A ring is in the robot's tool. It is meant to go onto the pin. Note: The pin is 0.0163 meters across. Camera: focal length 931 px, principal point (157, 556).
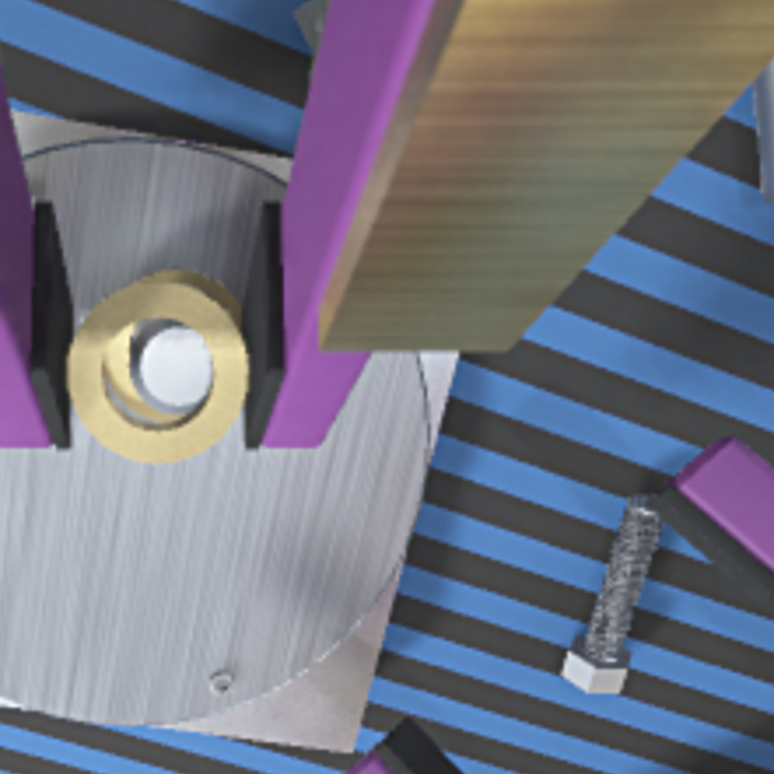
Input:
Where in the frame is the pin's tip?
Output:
(179, 367)

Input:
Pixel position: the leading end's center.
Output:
(157, 369)

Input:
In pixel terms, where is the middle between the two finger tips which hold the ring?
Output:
(157, 378)

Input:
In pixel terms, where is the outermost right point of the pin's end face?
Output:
(218, 367)

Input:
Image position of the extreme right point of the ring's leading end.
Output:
(244, 369)

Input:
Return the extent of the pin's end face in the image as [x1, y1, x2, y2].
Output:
[140, 327, 218, 405]

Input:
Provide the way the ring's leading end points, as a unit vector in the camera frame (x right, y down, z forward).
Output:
[0.00, -0.35, 0.94]

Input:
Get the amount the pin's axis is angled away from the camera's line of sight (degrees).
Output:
9°

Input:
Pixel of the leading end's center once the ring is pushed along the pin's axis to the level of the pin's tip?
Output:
(157, 367)

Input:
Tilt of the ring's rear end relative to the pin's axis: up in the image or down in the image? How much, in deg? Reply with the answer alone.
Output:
Down, 1°
